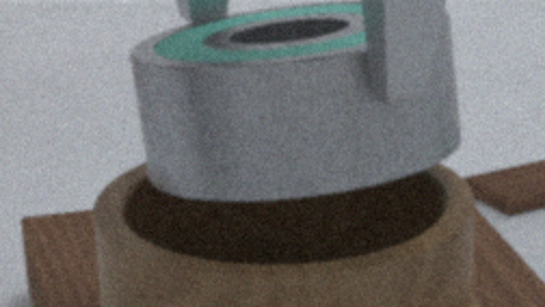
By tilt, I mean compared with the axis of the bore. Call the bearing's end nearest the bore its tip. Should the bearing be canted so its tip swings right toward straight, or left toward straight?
Left

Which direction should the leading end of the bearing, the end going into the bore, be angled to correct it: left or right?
left

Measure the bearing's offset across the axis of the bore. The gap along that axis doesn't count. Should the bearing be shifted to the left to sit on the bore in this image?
Yes

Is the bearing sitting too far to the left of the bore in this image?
No

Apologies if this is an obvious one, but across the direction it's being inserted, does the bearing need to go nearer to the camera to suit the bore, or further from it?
nearer

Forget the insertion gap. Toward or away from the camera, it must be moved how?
Toward the camera

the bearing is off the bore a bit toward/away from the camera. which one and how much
away, 5 mm

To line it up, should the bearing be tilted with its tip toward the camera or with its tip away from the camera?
Tilt it 6° with its tip away from the camera.

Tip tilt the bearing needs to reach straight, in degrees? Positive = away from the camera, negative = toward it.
+6°

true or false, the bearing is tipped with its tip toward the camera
true
